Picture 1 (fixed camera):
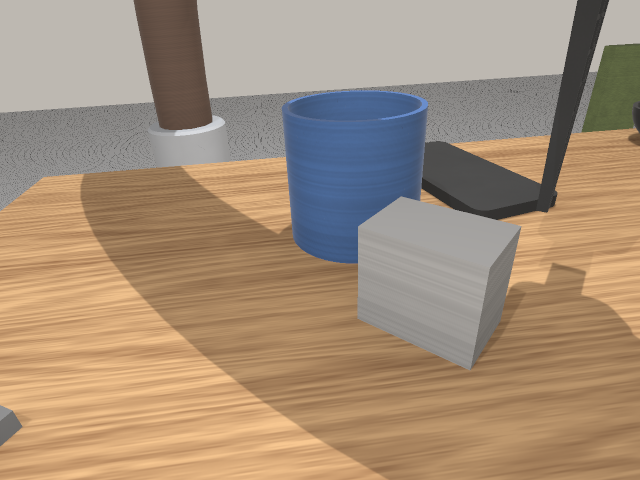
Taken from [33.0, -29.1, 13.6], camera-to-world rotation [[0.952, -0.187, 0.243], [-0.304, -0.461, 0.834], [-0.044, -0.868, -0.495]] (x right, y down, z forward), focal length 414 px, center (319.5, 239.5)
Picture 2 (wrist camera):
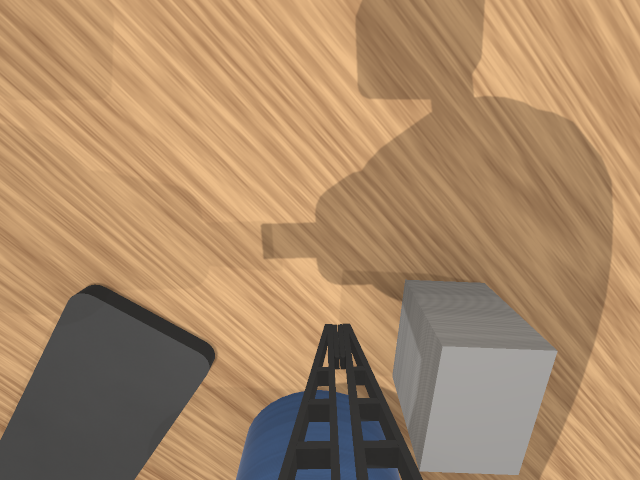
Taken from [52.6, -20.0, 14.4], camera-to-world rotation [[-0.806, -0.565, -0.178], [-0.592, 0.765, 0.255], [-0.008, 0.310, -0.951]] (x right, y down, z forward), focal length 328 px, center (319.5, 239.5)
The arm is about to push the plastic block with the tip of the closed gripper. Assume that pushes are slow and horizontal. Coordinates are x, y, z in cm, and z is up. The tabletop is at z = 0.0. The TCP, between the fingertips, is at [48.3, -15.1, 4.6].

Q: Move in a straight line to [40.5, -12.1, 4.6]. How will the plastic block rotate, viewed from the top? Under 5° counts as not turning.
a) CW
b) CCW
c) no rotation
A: b

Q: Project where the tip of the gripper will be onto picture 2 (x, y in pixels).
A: [446, 479]

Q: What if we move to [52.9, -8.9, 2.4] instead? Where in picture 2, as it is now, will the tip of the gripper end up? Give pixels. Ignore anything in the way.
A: [165, 345]

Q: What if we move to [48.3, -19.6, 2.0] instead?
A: [406, 208]
